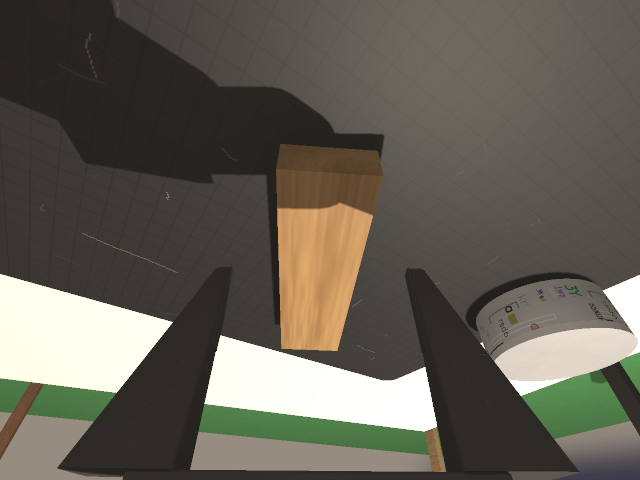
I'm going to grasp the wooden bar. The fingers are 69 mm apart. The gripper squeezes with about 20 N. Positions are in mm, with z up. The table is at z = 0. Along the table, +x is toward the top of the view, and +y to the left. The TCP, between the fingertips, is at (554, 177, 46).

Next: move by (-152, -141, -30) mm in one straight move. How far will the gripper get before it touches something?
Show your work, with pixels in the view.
Path of the gripper's tip: (319, 270) to (494, 358)
Height above the table: 46 mm to 17 mm
After 121 mm, a finger hits the can at (516, 345).
Answer: About 121 mm
